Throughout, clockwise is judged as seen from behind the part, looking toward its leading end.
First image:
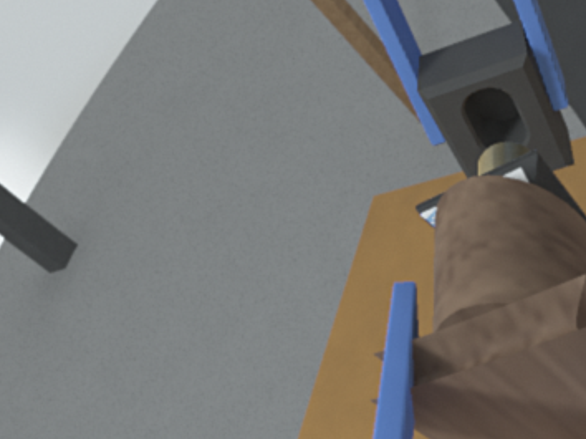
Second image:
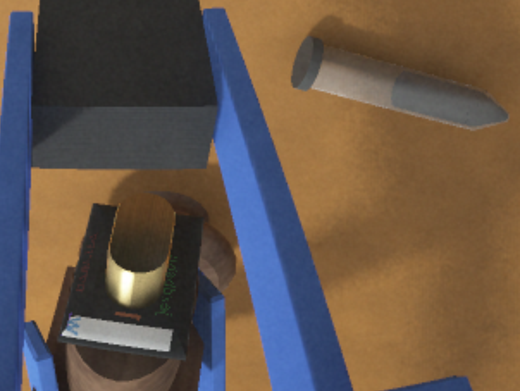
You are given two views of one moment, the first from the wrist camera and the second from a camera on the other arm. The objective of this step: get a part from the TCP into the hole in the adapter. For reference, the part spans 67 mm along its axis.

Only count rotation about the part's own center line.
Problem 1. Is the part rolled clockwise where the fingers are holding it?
No
